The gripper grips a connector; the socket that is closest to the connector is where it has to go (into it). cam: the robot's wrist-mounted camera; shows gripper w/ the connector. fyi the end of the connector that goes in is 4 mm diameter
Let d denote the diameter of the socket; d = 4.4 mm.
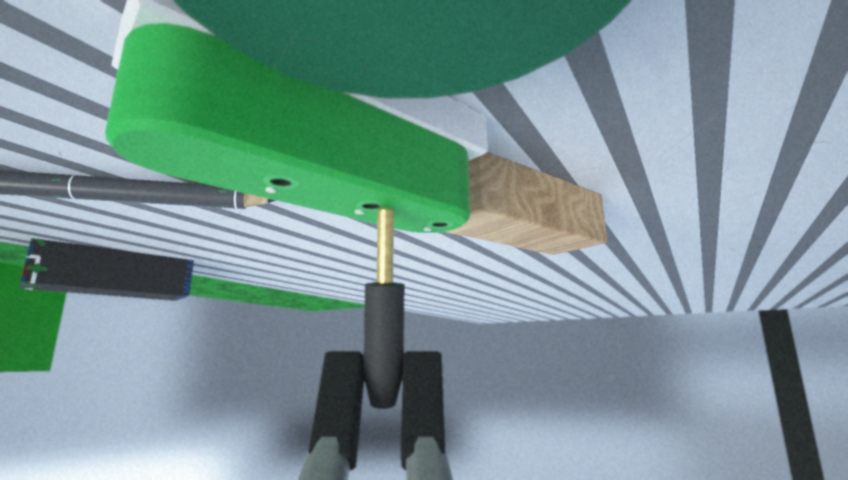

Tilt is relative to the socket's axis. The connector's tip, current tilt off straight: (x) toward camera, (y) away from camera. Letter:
x
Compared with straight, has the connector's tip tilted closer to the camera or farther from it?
Closer to the camera.
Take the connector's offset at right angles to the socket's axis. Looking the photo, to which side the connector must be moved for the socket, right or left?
Left
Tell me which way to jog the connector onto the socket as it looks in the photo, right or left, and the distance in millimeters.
Left, 4 millimeters
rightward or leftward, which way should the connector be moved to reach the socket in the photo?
leftward
